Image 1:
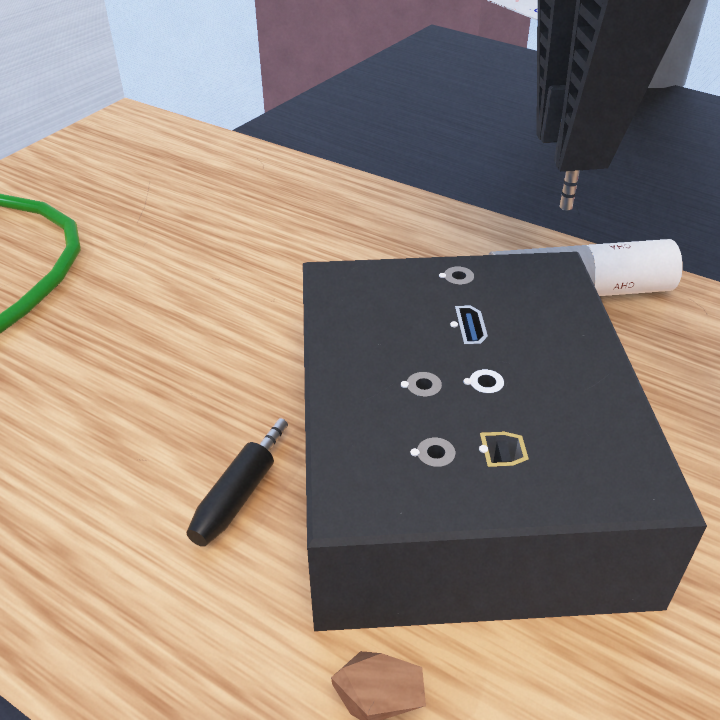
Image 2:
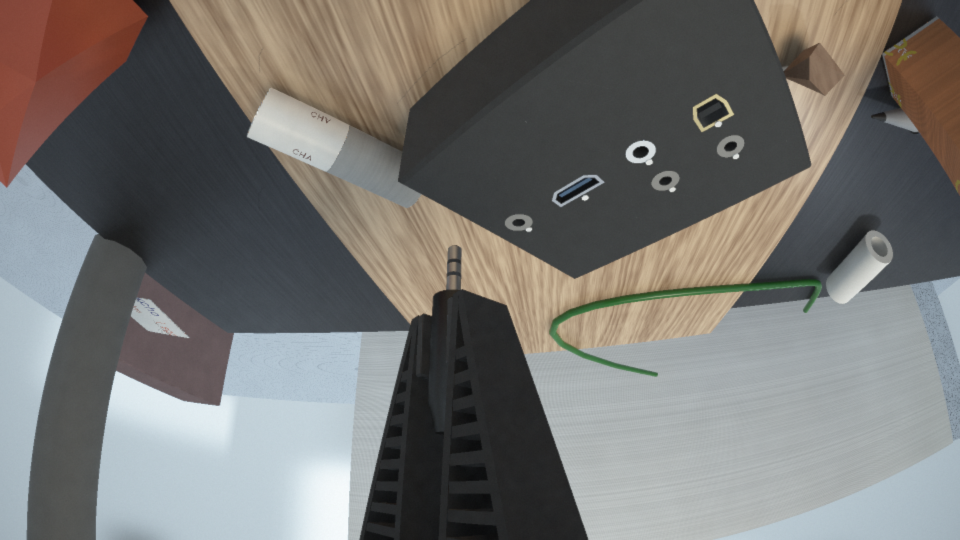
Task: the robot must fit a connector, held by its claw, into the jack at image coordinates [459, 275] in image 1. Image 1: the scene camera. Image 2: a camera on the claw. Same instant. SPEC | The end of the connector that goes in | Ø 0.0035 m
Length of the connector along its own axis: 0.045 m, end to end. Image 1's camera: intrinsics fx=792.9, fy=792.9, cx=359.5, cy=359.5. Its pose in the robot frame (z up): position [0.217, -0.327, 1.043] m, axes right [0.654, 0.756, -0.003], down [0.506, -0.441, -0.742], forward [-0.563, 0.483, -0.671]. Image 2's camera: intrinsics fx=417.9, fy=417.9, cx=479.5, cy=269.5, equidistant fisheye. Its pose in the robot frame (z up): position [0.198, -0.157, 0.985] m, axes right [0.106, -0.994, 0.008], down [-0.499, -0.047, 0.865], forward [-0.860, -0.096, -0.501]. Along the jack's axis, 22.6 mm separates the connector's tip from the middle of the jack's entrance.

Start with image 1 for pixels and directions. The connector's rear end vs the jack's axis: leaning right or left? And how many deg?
0°
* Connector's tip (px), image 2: (454, 247)
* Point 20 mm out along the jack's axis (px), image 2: (522, 277)
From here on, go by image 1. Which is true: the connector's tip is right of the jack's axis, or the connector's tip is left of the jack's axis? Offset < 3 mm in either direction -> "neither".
Right
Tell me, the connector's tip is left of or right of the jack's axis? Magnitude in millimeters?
Right, 27 mm
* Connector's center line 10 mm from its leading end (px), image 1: (571, 175)
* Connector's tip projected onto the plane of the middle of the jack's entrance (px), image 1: (552, 275)
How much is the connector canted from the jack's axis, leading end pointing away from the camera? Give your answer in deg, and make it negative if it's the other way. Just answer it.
-1
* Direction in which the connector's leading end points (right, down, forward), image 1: [0.01, 0.75, 0.66]
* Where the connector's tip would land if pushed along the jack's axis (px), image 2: (457, 180)
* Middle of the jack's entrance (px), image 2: (518, 222)
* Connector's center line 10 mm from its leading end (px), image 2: (453, 283)
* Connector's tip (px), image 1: (565, 208)
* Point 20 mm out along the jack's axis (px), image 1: (464, 216)
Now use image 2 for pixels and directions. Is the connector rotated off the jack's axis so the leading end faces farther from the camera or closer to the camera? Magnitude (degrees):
Closer, 1°
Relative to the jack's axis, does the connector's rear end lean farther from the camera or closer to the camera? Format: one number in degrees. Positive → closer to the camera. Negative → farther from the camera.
-1
